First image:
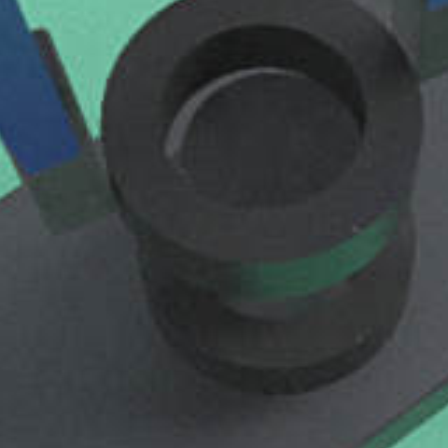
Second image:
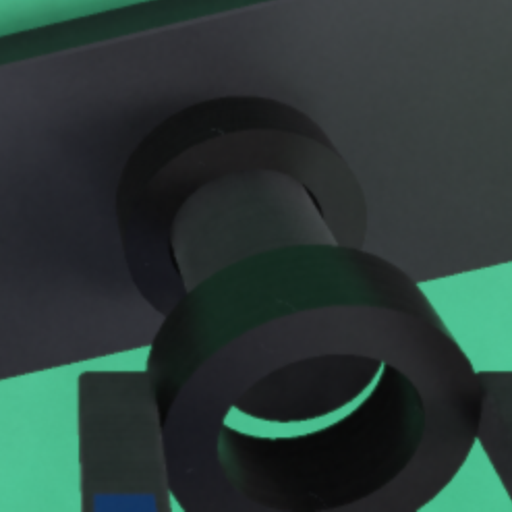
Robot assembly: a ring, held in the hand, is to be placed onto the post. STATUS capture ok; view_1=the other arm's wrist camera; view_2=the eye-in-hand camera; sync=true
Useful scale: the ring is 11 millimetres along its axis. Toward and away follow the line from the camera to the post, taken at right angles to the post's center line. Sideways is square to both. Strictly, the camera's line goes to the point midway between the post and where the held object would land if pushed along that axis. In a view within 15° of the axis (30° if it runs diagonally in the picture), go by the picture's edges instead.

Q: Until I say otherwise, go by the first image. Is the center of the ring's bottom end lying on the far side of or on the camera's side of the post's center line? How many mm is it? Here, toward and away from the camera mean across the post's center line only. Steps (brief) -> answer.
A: The first image: leading end at (264, 155), post at (273, 152)
The second image: leading end at (291, 366), post at (299, 355)
Let g be the gap along the axis, d the offset away from the first image's camera, and s the offset to the right in the first image
s ≈ -1.2 mm
In the first image it looks -0.3 mm out along the axis: 0.45 g + 0.9 d + 0.01 s = -0.3
In the second image it looks 0.8 mm out along the axis: 0.72 g - 0.49 d + 0.49 s = 0.8
Solving: g = 1.3 mm, d = -1.0 mm
Answer: Camera's side, 1.0 mm

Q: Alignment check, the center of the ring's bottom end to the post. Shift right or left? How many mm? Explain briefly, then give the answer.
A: Leading end at (264, 155), post at (273, 152)
Gap along the axis ≈ 1.3 mm
Pushed straight on, it lands at (264, 160)
Its miss has a component of 9.3 px left
Scale that way ≈ 8.0 px/mm
Offset = 9.3 / 8.0 = 1.2 mm
Answer: Right, 1.2 mm
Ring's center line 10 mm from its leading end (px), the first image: (262, 118)
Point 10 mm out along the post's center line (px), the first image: (272, 115)
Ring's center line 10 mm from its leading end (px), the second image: (318, 427)
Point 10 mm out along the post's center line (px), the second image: (326, 415)
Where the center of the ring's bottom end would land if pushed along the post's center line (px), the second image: (288, 359)
